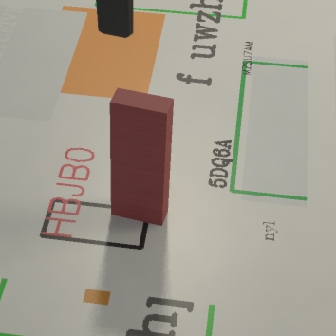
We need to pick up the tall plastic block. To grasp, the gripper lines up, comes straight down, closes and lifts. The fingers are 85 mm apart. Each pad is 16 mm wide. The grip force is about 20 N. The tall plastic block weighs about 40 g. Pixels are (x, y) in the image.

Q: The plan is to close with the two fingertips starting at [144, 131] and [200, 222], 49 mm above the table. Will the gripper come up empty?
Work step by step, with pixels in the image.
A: Way in: clear.
The fingers overlap it by 42 mm from their tips.
They only catch its edge, so the first finger pushes it aside.
Answer: Yes.
